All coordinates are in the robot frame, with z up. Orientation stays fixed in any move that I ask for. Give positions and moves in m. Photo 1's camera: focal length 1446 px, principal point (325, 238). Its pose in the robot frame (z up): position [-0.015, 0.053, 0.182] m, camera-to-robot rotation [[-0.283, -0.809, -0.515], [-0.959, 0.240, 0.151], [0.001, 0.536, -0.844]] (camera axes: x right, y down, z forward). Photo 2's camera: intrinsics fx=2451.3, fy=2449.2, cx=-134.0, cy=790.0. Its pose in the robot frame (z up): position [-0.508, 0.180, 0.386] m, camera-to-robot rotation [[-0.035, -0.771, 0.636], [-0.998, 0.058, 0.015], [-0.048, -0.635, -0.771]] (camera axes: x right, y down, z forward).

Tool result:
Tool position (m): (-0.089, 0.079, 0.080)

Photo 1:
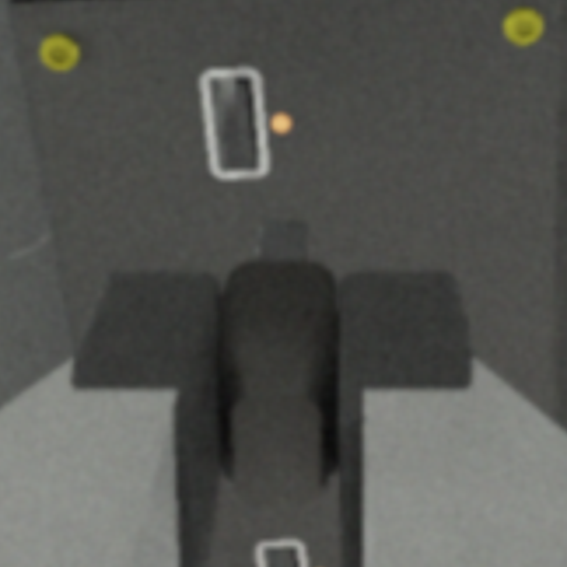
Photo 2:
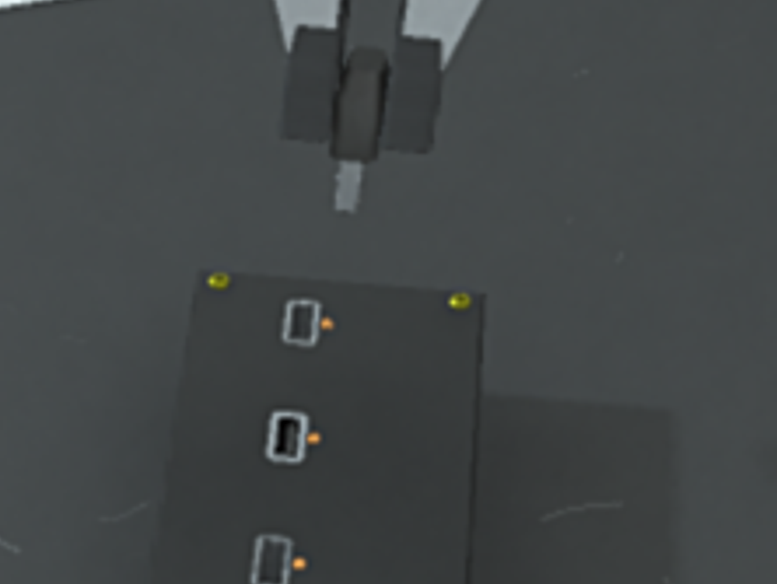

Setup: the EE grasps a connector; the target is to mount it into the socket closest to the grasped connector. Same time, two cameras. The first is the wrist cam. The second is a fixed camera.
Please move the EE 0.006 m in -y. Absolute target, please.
(-0.089, 0.073, 0.080)

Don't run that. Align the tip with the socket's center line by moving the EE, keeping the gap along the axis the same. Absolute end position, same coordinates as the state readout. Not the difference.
(-0.088, 0.086, 0.080)
